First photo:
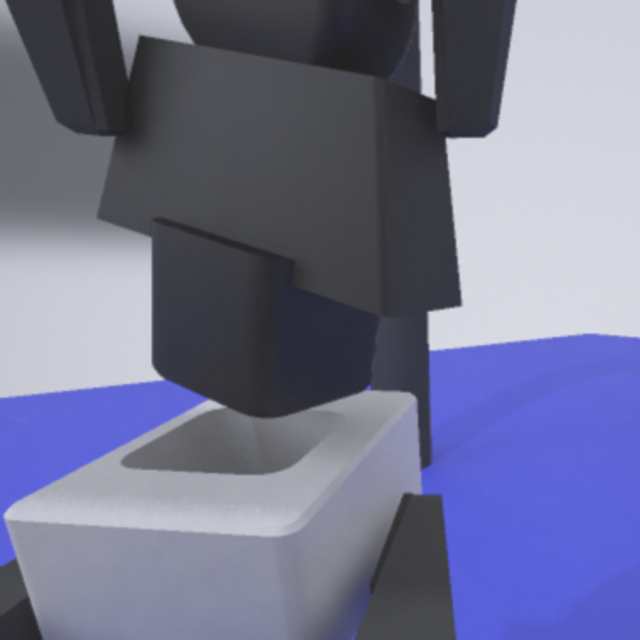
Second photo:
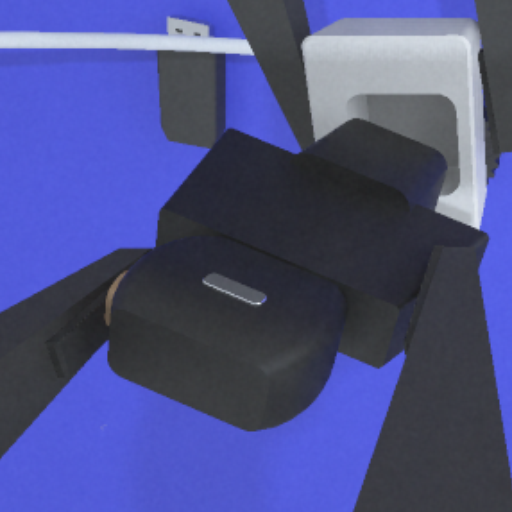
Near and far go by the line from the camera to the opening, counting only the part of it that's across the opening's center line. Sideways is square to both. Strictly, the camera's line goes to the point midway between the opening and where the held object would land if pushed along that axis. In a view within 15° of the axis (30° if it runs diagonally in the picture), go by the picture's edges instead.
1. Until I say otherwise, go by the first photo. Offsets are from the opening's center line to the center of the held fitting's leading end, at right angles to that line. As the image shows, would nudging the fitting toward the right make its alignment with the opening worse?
Yes

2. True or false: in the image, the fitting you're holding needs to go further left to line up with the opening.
True

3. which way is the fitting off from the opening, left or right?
right

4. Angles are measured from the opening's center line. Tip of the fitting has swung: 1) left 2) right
1

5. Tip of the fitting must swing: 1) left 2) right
2

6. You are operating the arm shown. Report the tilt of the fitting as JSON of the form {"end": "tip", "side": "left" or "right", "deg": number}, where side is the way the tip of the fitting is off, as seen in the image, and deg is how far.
{"end": "tip", "side": "left", "deg": 10}

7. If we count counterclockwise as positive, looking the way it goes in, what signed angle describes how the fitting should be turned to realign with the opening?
20°

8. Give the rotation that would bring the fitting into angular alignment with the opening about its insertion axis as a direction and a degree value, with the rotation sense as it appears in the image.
anticlockwise 20 deg

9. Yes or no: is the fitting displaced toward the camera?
No

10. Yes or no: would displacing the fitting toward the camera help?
Yes

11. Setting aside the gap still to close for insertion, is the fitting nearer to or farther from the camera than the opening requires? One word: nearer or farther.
farther

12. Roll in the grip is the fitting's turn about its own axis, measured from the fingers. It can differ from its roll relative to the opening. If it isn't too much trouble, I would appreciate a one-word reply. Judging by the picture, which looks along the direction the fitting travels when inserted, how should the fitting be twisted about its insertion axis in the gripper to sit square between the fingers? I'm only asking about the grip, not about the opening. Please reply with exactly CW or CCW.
CCW

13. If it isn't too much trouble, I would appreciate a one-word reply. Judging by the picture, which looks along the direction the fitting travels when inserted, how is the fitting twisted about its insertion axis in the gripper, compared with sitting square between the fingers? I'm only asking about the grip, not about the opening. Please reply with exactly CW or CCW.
CW

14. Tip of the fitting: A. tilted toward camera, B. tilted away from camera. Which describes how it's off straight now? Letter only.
B
